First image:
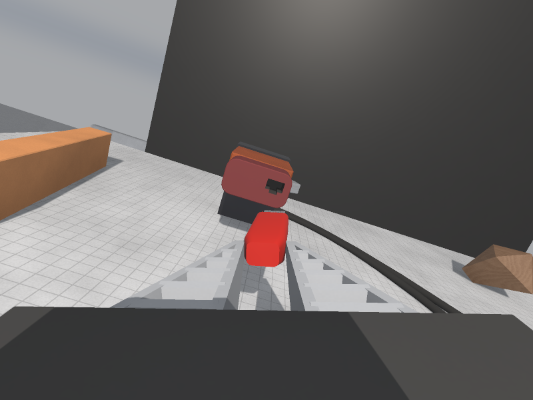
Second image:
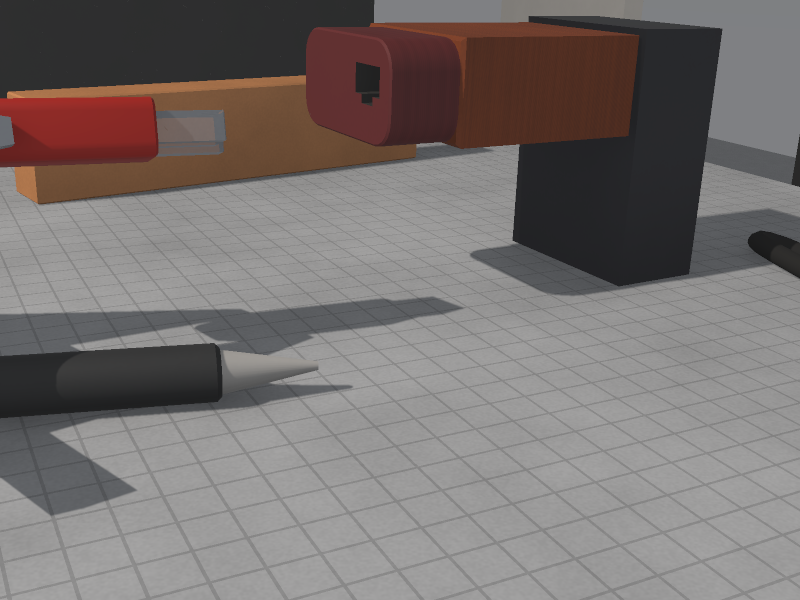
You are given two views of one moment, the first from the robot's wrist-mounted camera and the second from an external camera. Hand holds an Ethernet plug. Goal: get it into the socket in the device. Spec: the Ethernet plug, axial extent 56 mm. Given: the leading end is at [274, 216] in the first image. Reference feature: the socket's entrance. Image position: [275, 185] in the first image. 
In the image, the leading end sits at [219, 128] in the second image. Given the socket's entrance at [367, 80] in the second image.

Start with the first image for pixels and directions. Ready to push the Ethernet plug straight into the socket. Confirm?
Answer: No. Tilt the Ethernet plug's rear end 6 degrees right and 3 degrees down in the image, pivoting on its leading end. Roll it 17 degrees clockwise, as seen from its rear end. Shift the Ethernet plug 1 mm right and 9 mm up in the image. Then guide it straight in.
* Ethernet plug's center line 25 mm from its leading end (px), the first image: [270, 229]
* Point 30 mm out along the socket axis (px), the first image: [276, 196]
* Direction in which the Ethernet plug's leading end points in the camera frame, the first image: [0.11, -0.21, 0.97]
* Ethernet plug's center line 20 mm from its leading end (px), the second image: [127, 130]
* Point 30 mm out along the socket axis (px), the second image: [249, 84]
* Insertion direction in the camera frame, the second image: [0.87, -0.14, 0.48]
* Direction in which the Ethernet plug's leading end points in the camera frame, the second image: [0.92, -0.09, 0.38]
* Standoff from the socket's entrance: 38 mm
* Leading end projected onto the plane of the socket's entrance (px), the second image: [370, 119]
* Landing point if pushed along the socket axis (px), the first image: [273, 199]
